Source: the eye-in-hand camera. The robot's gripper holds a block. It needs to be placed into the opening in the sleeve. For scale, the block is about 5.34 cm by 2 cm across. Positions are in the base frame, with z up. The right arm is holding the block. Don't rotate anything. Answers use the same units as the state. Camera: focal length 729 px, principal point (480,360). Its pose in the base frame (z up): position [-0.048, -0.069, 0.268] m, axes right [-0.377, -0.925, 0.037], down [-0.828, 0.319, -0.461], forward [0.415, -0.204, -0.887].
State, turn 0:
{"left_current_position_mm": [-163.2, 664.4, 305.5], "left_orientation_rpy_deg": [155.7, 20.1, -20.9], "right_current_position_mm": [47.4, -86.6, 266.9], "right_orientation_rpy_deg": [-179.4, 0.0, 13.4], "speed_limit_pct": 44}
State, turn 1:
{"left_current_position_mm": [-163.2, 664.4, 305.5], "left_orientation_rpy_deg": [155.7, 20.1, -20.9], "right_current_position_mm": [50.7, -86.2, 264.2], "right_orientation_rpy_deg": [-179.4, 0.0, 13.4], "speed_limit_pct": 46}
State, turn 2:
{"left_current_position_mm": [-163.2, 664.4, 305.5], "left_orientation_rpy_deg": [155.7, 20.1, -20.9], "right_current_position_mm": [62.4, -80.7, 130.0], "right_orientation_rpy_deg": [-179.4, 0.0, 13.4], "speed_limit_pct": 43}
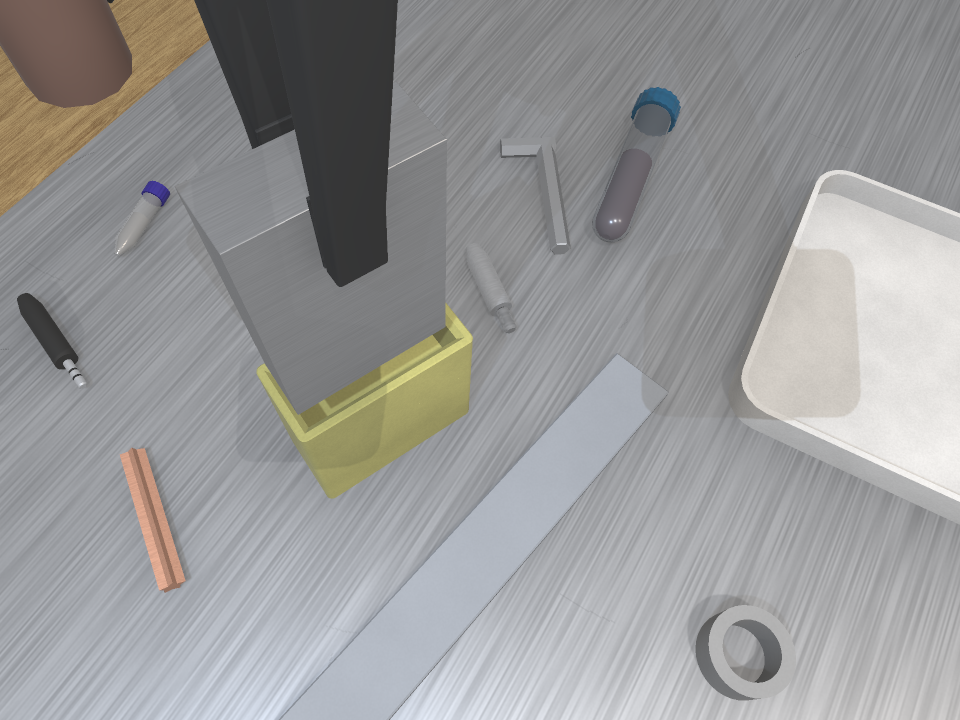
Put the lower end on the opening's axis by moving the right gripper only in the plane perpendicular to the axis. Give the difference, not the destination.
[-0.5, -2.2, 0.0]
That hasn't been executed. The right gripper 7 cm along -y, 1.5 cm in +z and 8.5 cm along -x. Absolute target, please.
[-22.6, -150.7, 145.0]
